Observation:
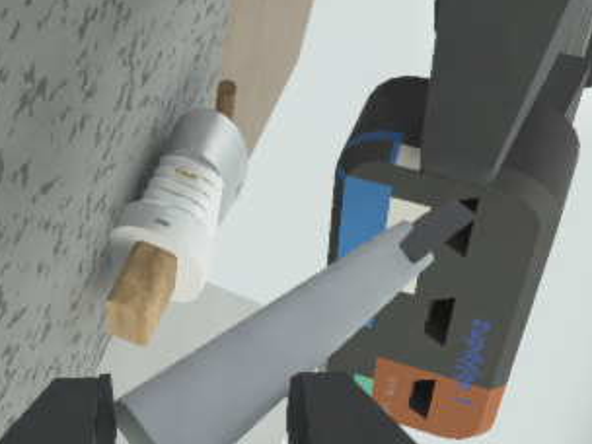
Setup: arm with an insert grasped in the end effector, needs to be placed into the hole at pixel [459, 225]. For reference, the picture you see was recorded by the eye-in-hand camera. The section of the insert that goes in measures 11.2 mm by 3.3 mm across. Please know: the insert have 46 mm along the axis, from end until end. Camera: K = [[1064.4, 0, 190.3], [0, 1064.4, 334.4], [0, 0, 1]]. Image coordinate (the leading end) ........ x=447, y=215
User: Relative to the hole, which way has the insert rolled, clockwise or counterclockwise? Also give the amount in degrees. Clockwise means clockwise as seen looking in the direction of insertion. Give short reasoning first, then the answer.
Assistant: Across its leading end, its midline runs from x=440, y=204 to x=455, y=226
Matched to the hole, that would run from x=438, y=208 to x=457, y=223
So it's rolled about 31° clockwise
=> clockwise, 31°
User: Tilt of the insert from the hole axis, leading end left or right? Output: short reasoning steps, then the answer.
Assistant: Leading end at x=447, y=215
30 mm back along its center line: x=255, y=361
If it were straight, that would be at x=374, y=410
The difference has a component of 132.0 px left
At about 9.32 px/mm, that's 132.0 / 9.32 = 14.2 mm
Its back end leans asin(14.2 / 30) = 28° that way, so its leading end points right
=> right
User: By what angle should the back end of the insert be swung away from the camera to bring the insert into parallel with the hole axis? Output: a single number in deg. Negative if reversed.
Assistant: -11
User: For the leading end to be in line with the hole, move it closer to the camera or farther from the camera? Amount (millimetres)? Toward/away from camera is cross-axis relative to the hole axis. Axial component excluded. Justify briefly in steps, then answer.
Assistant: Leading end at x=447, y=215, hole at x=459, y=225
Gap along the axis ≈ 11.1 mm
Pushed straight in, it lands at x=470, y=155
Its miss has a component of 69.5 px closer to the camera
Scale that way ≈ 5.72 px/mm
Offset = 69.5 / 5.72 = 12.2 mm
=> farther, 12.2 mm
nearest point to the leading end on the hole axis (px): x=437, y=283
